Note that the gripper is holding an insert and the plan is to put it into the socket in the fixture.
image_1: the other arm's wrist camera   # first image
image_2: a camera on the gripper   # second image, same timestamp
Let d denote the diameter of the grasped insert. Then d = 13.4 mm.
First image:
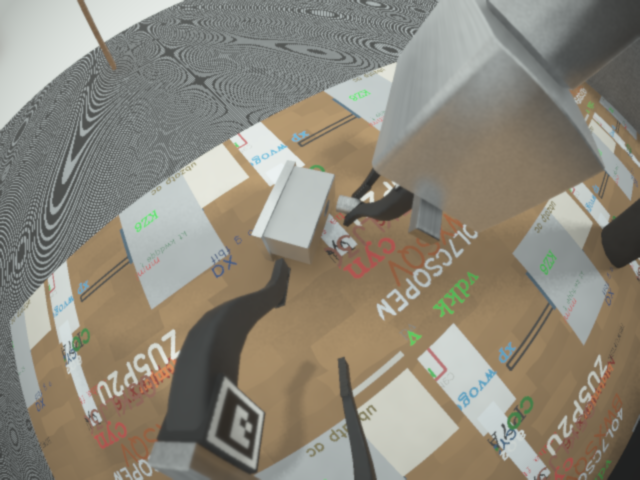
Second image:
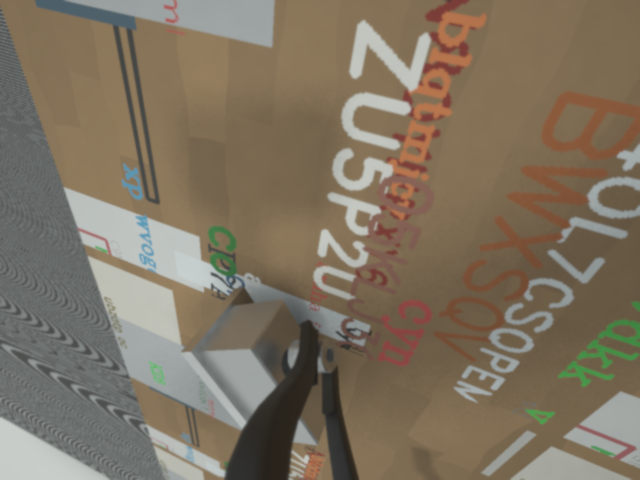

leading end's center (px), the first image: (338, 203)
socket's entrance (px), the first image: (326, 208)
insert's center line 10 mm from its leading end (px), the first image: (351, 206)
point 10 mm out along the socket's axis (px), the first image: (339, 211)
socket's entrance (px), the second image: (291, 363)
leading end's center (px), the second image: (297, 356)
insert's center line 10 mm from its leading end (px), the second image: (316, 355)
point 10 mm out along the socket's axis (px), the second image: (309, 362)
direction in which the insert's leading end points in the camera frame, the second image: [-0.84, 0.19, 0.51]
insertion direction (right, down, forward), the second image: [-0.84, 0.20, 0.51]
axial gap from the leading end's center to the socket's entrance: 7.4 mm
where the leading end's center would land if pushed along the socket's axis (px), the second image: (283, 356)
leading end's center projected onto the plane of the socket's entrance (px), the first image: (329, 201)
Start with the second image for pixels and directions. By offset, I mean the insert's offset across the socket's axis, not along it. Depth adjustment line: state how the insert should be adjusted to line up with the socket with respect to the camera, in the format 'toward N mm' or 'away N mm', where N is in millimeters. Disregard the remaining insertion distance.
away 5.4 mm
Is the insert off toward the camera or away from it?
toward
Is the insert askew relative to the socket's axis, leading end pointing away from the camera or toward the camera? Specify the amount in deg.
0 degrees
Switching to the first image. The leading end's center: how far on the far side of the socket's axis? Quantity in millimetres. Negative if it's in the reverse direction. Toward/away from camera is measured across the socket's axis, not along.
1.9
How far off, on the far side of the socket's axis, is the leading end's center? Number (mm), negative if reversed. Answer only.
1.9
